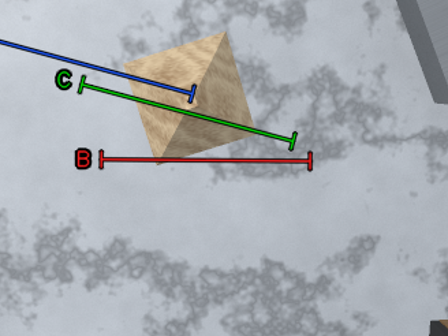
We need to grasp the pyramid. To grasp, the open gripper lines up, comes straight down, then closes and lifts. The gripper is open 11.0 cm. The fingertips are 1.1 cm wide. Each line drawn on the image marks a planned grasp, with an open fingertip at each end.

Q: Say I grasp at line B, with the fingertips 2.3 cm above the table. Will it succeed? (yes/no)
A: no
